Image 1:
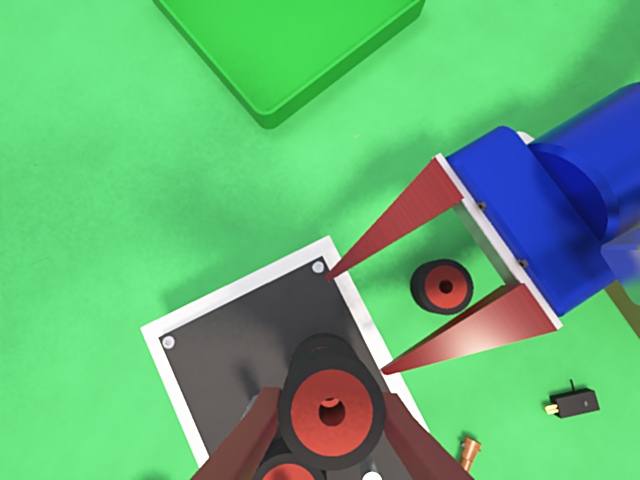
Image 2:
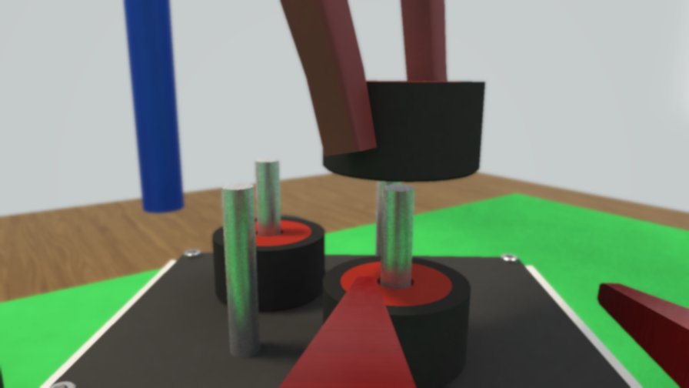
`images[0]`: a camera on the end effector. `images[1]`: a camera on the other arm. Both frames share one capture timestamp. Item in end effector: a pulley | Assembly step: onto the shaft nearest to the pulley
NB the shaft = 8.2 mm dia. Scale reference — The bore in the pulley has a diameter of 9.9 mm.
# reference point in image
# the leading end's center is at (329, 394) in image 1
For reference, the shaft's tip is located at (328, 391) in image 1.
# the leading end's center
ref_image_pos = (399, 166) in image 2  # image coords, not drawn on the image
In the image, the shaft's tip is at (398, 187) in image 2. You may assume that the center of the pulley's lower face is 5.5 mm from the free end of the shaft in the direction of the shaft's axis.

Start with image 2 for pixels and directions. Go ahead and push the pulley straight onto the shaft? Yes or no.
Yes. It's lined up and straight, so slide it straight on.
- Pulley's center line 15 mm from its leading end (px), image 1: (331, 406)
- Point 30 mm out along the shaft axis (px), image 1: (332, 416)
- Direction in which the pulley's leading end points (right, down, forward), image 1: [-0.02, 0.14, 0.99]
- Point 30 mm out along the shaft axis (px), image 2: (402, 67)
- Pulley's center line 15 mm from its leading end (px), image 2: (401, 107)
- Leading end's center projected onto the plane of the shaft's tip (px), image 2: (399, 188)
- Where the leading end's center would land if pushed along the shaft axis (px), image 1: (328, 390)
